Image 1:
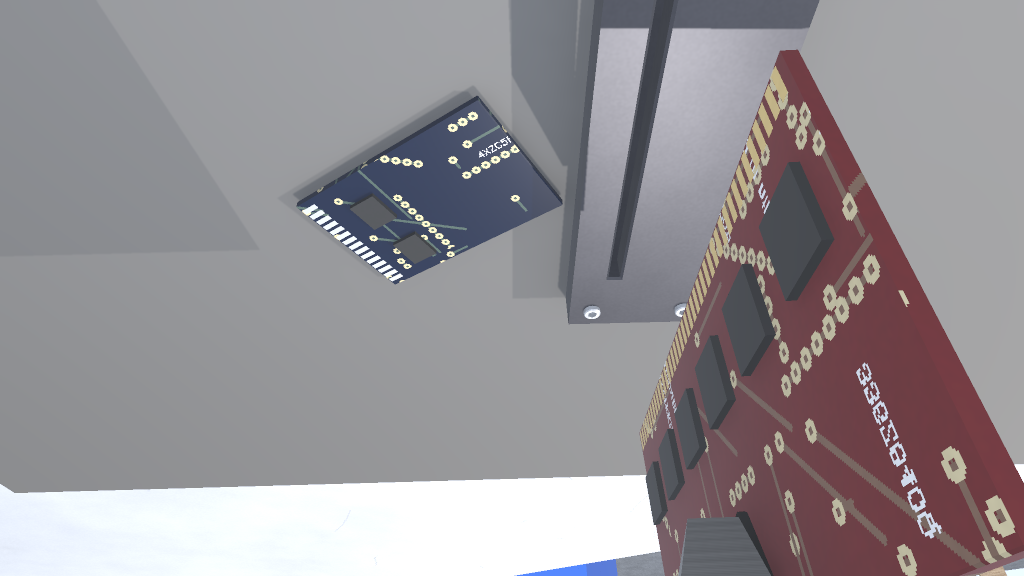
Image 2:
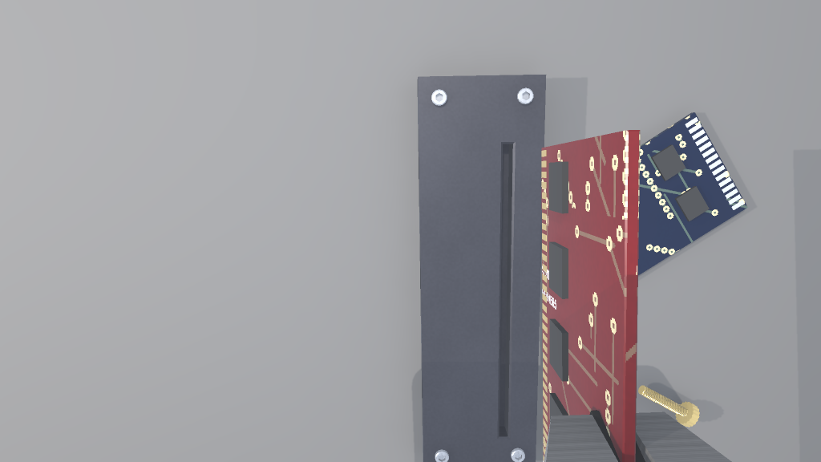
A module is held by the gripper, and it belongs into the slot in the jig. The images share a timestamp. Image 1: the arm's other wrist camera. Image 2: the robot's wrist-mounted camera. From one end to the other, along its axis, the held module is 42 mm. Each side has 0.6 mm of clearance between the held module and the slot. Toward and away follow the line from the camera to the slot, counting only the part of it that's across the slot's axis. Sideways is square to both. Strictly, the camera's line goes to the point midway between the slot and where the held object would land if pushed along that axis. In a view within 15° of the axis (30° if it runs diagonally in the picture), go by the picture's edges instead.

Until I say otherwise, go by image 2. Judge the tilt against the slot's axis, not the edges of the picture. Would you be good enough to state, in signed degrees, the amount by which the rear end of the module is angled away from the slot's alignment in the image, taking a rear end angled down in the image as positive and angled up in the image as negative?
-3.8°
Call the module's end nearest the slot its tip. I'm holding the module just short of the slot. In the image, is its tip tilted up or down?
Down
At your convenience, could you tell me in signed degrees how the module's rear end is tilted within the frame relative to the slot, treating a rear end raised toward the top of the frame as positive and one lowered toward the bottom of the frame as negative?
+3.8°
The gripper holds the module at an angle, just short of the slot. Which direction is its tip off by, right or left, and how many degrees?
Right, 1.6 degrees
